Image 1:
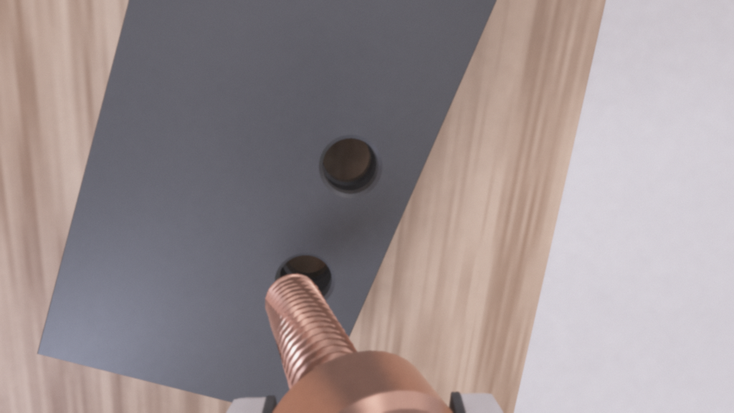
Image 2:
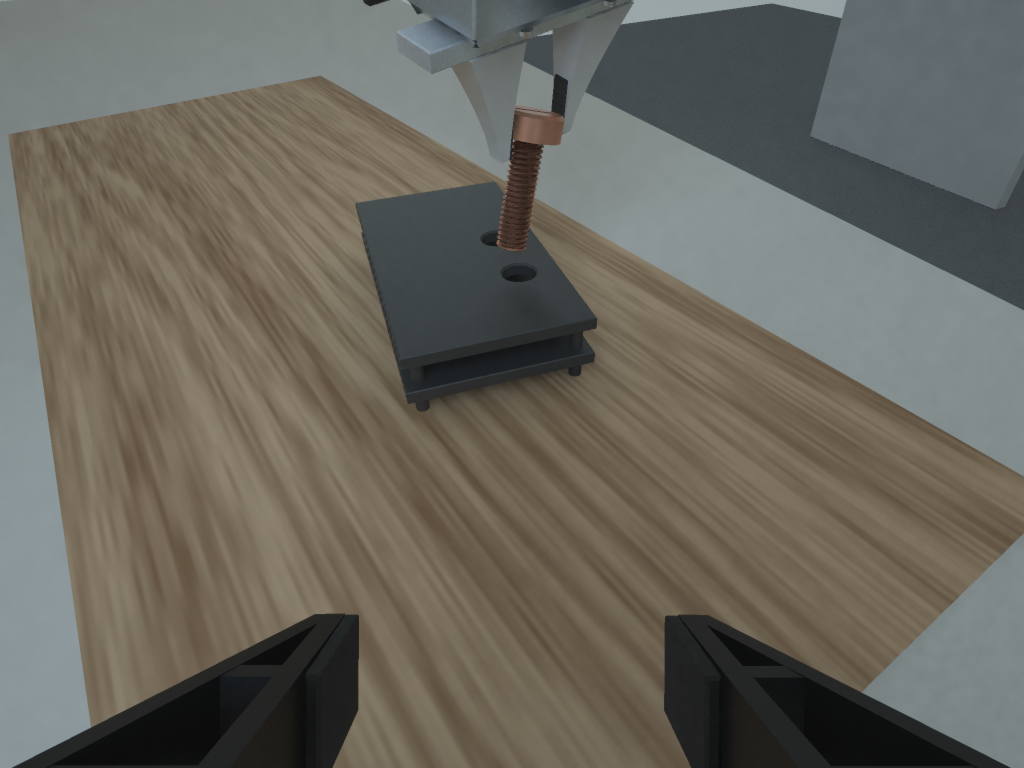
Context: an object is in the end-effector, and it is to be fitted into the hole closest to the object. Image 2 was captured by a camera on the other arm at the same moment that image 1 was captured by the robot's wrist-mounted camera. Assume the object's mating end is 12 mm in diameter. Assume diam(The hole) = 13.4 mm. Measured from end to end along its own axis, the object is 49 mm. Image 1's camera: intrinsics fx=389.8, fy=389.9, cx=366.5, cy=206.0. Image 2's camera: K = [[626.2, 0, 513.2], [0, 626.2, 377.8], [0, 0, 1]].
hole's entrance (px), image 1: (305, 281)
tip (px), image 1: (291, 297)
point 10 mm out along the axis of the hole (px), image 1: (303, 300)
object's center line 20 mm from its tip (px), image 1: (313, 346)
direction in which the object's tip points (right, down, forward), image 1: [-0.37, -0.21, 0.91]
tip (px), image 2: (511, 246)
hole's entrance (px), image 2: (519, 272)
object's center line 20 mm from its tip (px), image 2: (519, 194)
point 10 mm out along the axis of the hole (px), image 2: (518, 249)
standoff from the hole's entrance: 11.5 mm
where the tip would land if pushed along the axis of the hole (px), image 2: (512, 272)
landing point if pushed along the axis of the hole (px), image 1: (295, 276)
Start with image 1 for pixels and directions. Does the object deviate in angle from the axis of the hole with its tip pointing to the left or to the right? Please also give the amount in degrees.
15° left
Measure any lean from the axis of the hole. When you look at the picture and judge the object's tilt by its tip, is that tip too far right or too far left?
The tip is too far left.
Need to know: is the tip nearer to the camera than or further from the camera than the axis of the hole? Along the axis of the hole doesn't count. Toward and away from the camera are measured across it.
nearer
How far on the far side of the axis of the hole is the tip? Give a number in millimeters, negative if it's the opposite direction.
-1.1
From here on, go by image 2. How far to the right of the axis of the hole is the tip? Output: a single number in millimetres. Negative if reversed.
-2.8
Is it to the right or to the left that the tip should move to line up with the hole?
right
